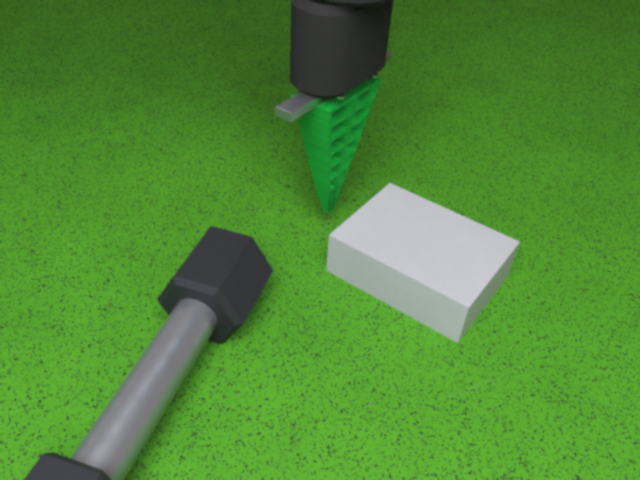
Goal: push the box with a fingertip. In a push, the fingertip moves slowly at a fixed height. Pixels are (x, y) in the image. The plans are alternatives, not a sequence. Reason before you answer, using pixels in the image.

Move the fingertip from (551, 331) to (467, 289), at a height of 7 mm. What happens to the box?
Center of mass: (421, 256)
The line of the push goes through the center of mass.
That leaves almost no lever to turn it.
Answer: It slides along with almost no turn.

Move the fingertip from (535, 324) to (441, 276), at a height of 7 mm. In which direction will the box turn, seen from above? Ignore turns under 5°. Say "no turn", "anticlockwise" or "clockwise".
Center of mass: (421, 256)
The line of the push goes through the center of mass.
That leaves almost no lever to turn it.
Answer: no turn

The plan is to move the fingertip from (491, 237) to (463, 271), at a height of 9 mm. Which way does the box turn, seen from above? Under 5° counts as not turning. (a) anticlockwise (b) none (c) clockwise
Center of mass: (421, 256)
Looking along the push, its line passes 25 mm left of the center of mass.
Pushing on the left turns it clockwise.
Answer: c

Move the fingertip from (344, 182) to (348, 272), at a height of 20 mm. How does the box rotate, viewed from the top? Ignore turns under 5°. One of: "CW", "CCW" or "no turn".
Center of mass: (421, 256)
Looking along the push, its line passes 46 mm right of the center of mass.
Pushing on the right turns it counterclockwise.
Answer: CCW

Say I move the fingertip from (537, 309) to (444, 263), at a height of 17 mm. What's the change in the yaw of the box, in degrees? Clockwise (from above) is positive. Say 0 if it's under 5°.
Center of mass: (421, 256)
Looking along the push, its line passes 1 mm right of the center of mass.
That leaves almost no lever to turn it.
Answer: 0
